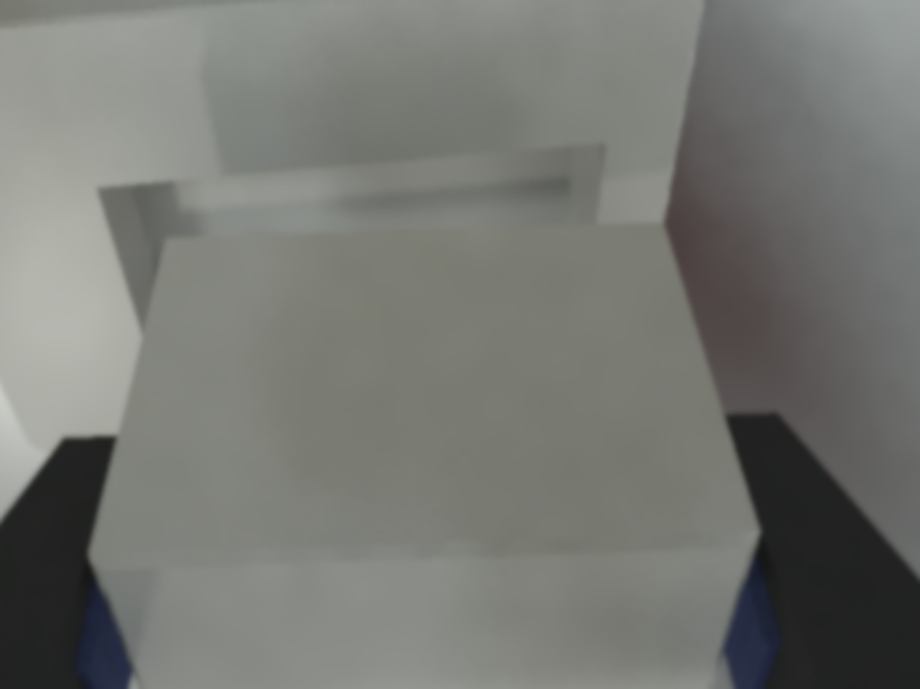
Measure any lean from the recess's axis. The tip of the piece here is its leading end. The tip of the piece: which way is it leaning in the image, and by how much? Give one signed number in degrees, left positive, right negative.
-4°
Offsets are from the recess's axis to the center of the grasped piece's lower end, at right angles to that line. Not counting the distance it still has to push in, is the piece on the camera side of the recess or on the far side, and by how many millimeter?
On the camera side, 4.5 mm.
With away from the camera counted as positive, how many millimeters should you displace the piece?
4.5 mm
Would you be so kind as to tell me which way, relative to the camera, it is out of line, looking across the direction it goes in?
Toward the camera
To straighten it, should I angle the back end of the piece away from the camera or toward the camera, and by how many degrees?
Away from the camera, 4 degrees
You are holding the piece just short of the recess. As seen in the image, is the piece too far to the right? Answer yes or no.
Yes
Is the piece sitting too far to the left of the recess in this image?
No
